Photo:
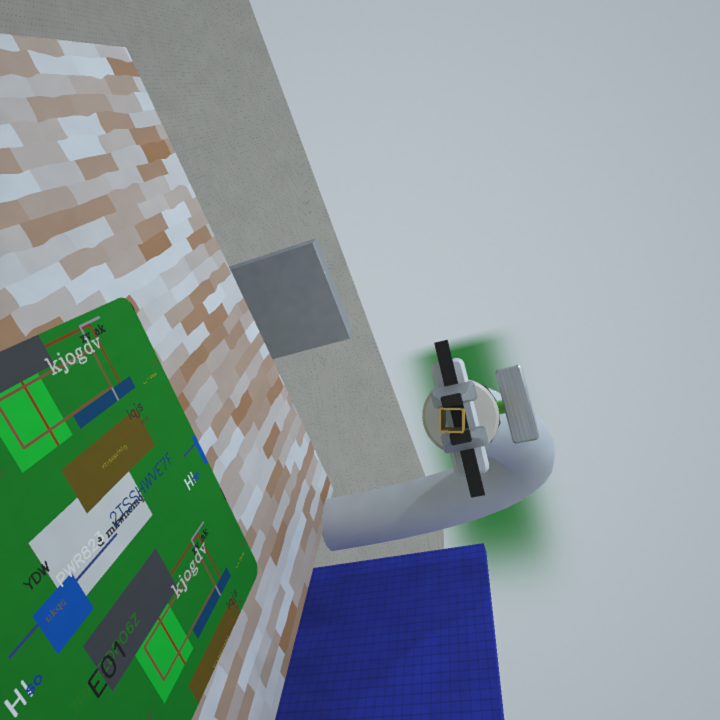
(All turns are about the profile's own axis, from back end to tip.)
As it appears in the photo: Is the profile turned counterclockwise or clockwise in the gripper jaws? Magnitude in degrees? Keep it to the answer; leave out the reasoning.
clockwise, 14°

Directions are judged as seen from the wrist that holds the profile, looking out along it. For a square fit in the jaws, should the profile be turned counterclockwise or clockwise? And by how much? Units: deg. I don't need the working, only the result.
clockwise, 14°

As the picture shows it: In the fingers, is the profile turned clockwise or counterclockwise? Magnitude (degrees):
clockwise, 14°

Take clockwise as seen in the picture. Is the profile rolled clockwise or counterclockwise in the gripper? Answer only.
clockwise
